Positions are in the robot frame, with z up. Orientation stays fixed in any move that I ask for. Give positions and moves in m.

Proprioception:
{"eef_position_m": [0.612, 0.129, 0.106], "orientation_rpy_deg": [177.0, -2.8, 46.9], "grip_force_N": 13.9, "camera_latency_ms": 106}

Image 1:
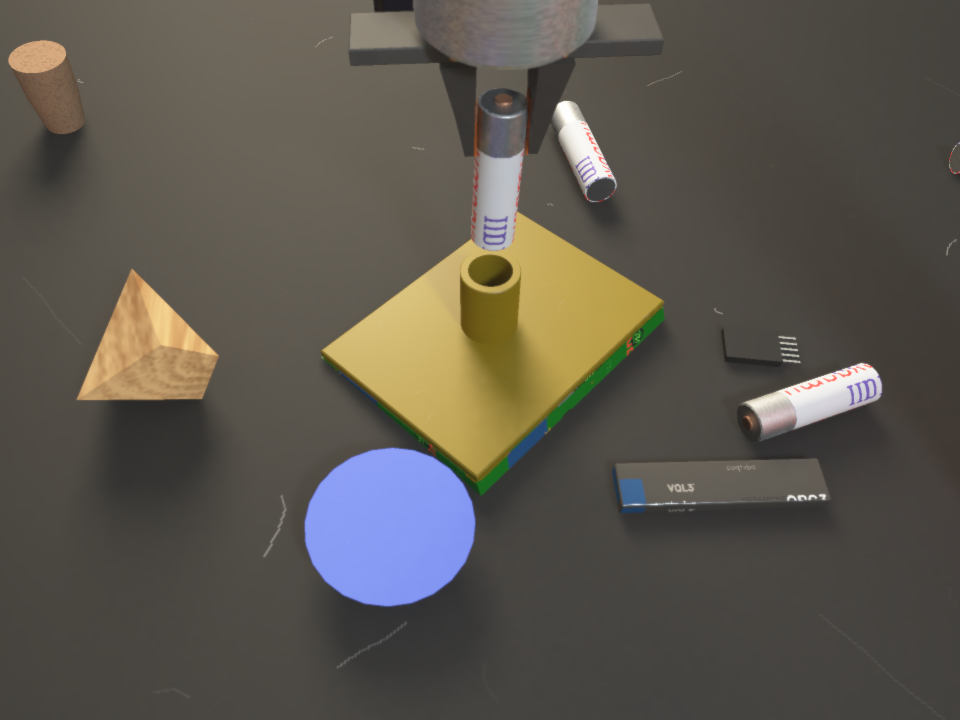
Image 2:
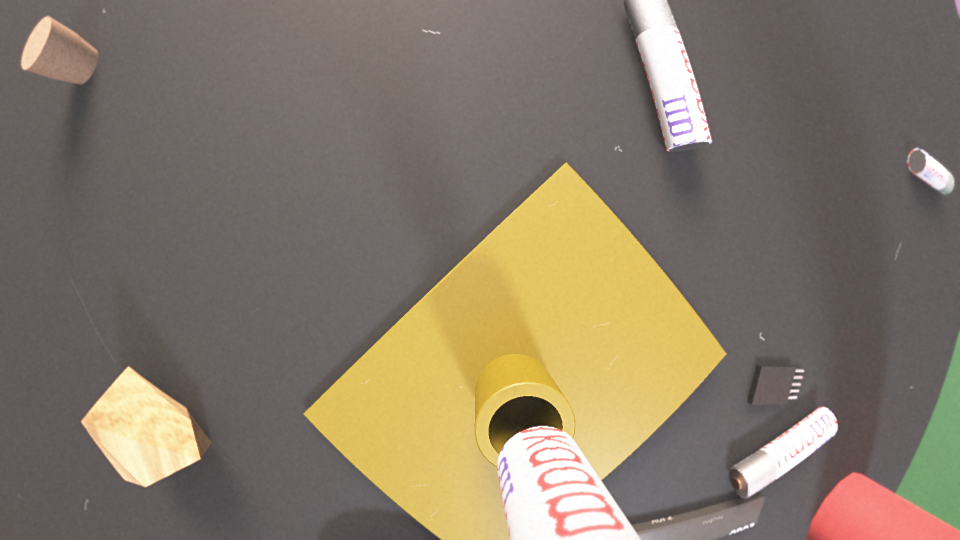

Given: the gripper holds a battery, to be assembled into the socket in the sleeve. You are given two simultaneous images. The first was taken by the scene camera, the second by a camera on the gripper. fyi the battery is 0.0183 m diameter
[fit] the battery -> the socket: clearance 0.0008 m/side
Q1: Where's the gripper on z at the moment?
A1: 0.106
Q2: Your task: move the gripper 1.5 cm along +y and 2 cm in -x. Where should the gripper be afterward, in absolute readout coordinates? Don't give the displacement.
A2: [0.592, 0.144, 0.106]
